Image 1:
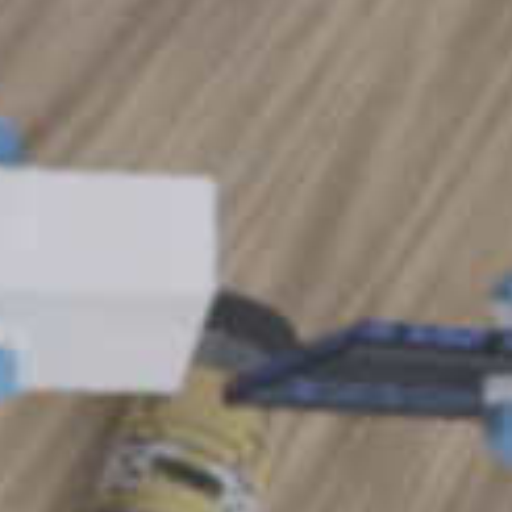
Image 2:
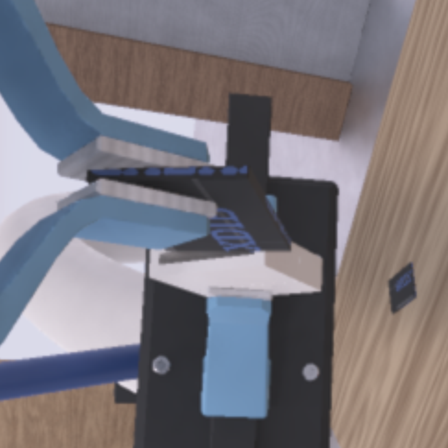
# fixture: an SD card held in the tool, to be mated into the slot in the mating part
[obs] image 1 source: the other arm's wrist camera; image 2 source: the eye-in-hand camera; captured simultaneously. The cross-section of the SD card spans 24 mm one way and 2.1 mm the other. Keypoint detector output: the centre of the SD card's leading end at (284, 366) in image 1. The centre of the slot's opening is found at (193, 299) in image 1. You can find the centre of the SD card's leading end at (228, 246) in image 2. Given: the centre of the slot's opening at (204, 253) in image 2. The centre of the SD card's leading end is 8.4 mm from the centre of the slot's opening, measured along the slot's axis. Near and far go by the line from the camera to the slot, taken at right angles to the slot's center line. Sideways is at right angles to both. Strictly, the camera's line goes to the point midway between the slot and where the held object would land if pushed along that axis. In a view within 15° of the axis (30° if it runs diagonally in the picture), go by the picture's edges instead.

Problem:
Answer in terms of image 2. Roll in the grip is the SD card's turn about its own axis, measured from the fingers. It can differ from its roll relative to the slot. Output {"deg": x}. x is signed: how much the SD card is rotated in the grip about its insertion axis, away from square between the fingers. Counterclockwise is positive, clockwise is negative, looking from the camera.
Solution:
{"deg": -2.3}
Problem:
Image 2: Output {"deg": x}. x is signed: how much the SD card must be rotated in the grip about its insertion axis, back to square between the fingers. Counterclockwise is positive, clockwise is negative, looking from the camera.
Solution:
{"deg": 2.3}
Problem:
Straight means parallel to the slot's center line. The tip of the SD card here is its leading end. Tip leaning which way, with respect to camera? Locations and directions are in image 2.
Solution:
Away from the camera.
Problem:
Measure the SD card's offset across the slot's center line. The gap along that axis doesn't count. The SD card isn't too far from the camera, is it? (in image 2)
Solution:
No, it isn't.
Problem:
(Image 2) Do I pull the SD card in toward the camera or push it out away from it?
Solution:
Push it out away from the camera, 11.7 mm.
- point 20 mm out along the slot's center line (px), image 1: (462, 309)
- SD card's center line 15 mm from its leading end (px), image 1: (439, 377)
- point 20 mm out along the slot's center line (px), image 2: (136, 225)
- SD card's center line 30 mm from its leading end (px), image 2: (170, 179)
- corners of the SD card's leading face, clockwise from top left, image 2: (167, 240), (291, 241), (291, 252), (166, 251)
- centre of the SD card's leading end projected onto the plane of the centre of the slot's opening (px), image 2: (253, 257)
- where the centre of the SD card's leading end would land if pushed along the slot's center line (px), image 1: (180, 363)
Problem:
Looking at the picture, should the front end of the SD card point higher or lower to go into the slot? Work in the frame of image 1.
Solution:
lower
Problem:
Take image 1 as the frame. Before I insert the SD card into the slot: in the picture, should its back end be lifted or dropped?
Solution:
Lifted
